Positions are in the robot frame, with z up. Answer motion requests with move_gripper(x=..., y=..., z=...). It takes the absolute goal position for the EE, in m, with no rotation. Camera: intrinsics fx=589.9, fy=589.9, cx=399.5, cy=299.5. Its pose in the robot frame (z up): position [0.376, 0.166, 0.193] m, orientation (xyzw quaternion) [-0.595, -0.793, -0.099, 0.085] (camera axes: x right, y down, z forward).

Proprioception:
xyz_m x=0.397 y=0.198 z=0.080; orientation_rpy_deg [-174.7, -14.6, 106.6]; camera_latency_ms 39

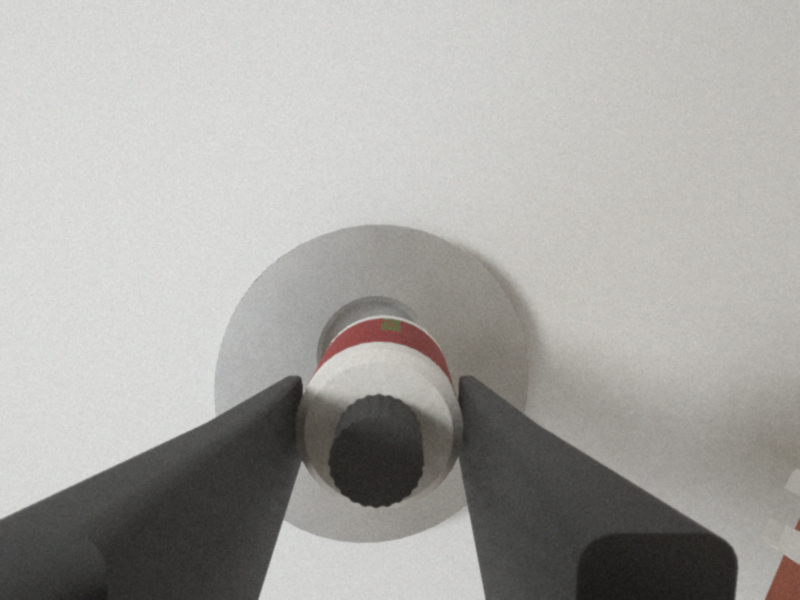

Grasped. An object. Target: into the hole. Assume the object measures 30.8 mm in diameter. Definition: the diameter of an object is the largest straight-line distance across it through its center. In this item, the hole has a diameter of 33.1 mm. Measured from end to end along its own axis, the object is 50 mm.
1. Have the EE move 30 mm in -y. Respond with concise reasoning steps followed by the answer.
Now at x=0.397 y=0.198 z=0.080
Move by x=0.000 y=-0.030 z=0.000
x: 0.397 + 0.000 = 0.397
y: 0.198 - 0.030 = 0.168
z: 0.080 + 0.000 = 0.080
So: move_gripper(x=0.397, y=0.168, z=0.080)
